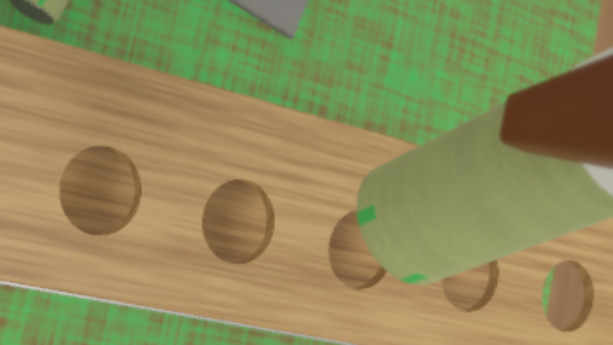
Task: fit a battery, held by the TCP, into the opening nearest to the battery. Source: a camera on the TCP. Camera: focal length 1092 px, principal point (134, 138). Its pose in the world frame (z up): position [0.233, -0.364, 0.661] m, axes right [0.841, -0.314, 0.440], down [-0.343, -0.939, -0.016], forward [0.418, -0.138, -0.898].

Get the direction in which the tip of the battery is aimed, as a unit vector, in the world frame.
[-0.20, -0.29, -0.93]
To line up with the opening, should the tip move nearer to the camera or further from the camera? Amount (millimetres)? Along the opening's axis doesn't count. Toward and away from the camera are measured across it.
Nearer, 5.4 mm
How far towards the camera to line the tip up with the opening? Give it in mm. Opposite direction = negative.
5.4
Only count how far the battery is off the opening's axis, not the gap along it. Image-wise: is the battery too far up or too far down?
Too far down
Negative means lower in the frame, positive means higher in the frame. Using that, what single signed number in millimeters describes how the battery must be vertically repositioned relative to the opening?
+1.5 mm
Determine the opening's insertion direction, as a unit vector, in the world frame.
[0.00, 0.00, -1.00]
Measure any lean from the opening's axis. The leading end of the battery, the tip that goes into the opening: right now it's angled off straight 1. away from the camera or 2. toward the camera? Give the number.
2
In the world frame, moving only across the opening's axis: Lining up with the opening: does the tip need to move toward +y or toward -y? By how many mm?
+y, 3.6 mm
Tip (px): (403, 224)
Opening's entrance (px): (101, 190)
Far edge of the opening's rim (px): (141, 193)
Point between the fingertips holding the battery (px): (581, 150)
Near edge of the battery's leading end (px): (355, 219)
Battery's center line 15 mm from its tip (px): (503, 181)
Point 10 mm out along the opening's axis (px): (126, 192)
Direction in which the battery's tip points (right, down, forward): [-0.49, 0.36, 0.80]
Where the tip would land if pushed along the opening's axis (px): (128, 201)
